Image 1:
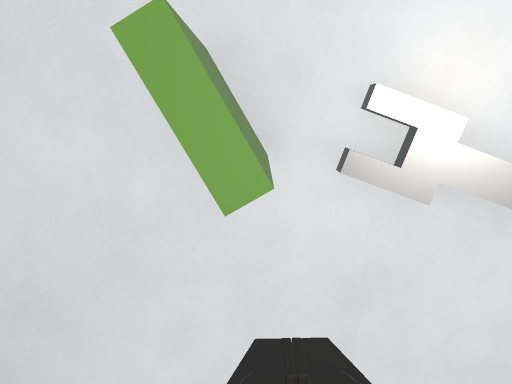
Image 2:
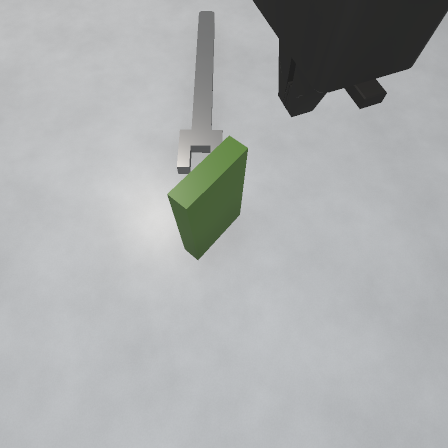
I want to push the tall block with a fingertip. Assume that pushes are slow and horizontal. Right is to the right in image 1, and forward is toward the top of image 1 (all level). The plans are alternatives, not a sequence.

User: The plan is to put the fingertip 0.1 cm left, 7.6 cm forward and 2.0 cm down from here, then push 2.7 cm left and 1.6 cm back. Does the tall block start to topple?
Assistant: Yes.

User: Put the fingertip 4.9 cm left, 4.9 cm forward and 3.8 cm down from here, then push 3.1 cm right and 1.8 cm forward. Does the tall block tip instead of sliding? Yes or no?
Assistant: Yes
